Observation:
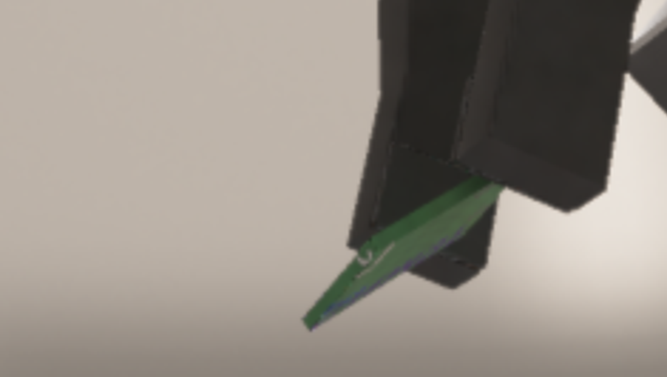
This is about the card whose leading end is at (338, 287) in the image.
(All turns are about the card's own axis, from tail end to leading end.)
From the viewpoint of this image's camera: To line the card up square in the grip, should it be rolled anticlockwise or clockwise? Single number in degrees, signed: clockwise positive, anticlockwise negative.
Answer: 8
